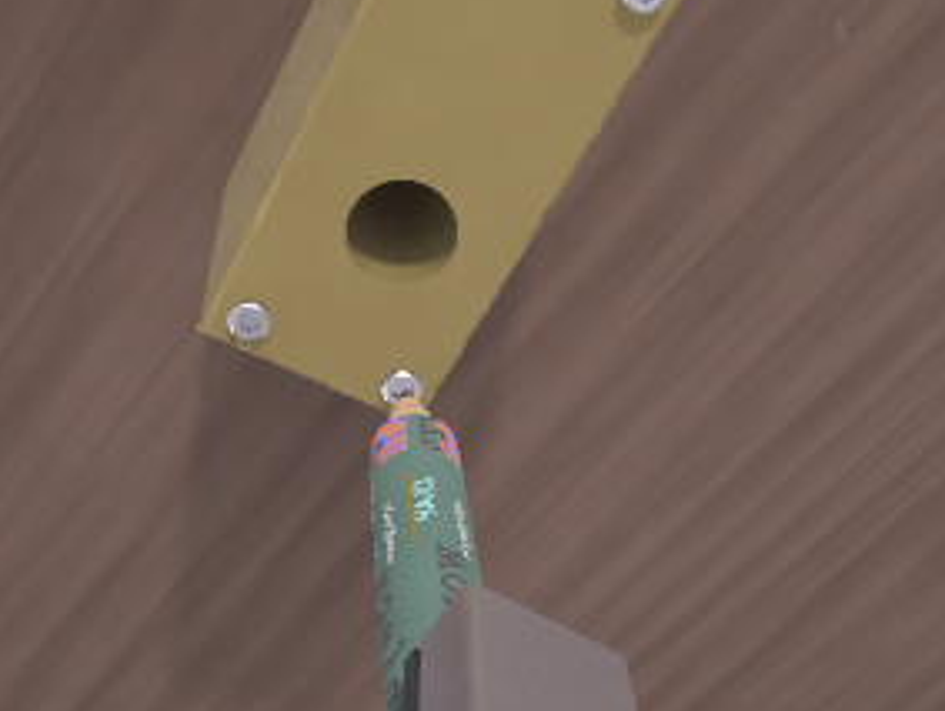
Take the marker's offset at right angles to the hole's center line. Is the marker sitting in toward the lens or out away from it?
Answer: out
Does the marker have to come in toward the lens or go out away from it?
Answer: in
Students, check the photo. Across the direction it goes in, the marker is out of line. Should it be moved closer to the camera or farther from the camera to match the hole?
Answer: Closer
